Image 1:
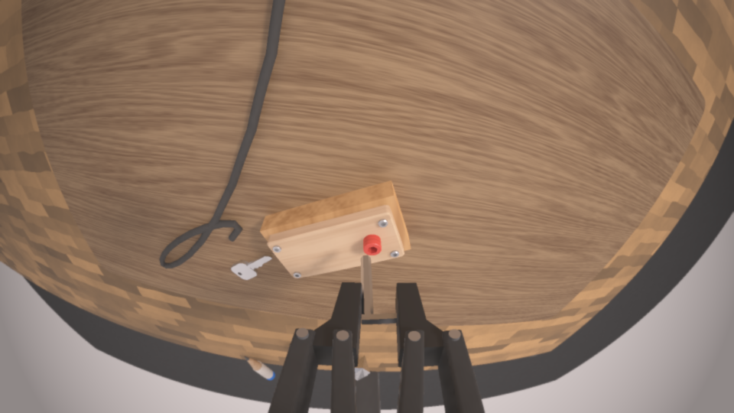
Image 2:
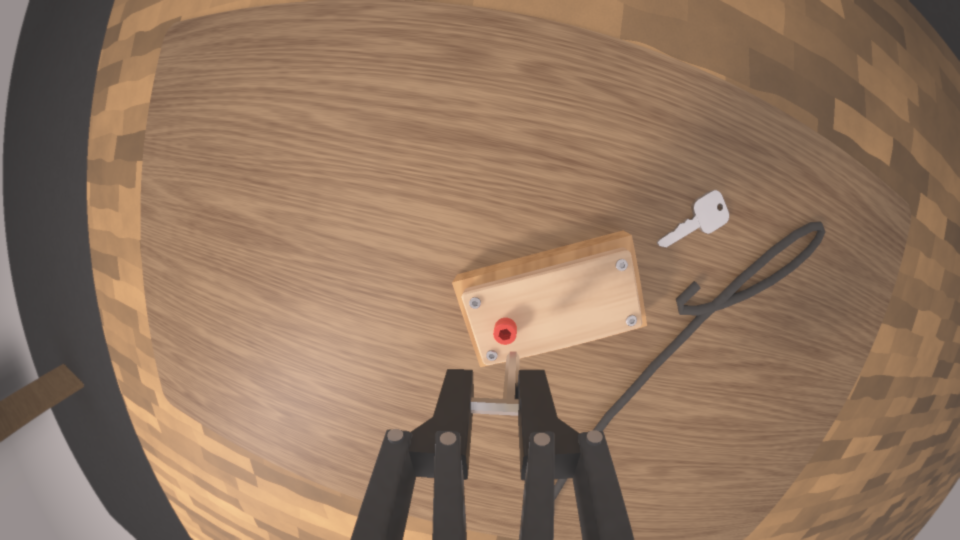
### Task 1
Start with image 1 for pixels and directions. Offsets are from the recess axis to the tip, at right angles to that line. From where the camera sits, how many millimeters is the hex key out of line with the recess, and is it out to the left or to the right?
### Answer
3.8 mm, to the left
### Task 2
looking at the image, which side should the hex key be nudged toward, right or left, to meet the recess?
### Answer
right
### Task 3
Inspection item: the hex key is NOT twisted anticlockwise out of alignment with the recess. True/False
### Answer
True
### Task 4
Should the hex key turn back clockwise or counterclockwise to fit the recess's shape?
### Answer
counterclockwise
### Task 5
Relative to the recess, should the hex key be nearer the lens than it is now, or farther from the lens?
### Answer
Farther
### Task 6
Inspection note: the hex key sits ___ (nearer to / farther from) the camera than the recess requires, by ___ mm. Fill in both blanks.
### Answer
Nearer to, 5.2 mm
